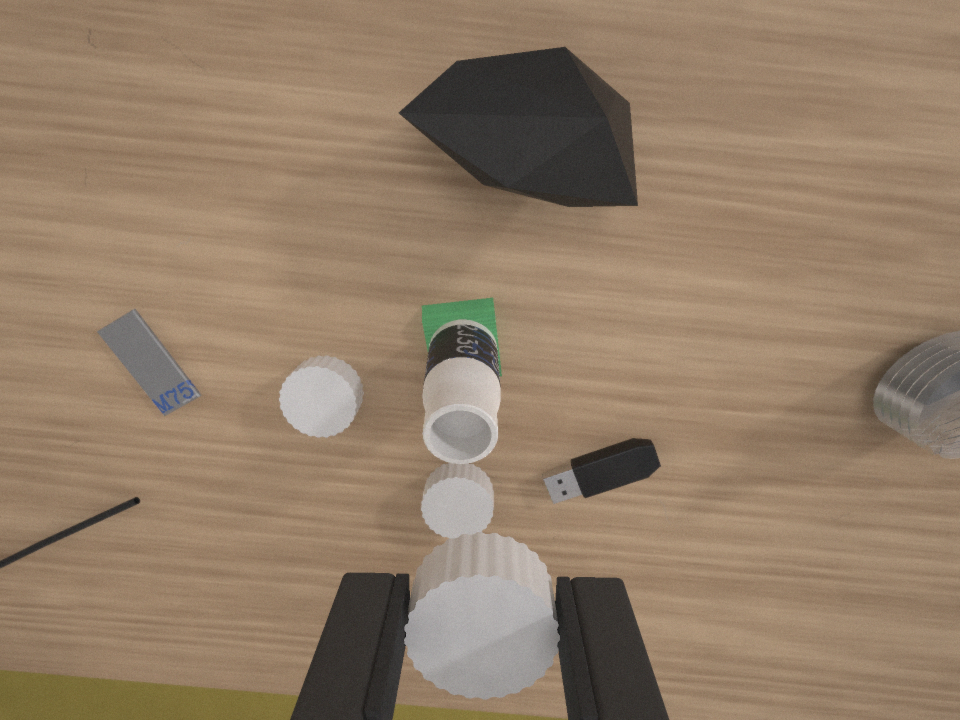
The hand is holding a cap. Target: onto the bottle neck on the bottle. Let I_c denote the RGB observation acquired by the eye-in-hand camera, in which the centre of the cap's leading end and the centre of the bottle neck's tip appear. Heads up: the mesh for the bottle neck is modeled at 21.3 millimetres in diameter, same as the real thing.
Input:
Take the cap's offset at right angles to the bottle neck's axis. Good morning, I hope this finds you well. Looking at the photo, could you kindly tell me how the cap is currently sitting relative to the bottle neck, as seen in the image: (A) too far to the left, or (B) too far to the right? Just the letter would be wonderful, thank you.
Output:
B
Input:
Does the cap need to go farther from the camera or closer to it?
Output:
Farther from the camera, by 3 mm.
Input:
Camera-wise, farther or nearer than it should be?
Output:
Nearer
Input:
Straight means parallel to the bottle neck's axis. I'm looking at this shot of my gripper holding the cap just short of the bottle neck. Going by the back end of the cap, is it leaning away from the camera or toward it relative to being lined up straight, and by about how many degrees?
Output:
Toward the camera, 12°
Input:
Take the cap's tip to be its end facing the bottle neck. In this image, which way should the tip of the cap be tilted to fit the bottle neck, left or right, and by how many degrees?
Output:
Left, 2 degrees
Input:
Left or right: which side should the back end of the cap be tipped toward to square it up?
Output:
Right
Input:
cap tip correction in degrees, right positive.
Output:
-2
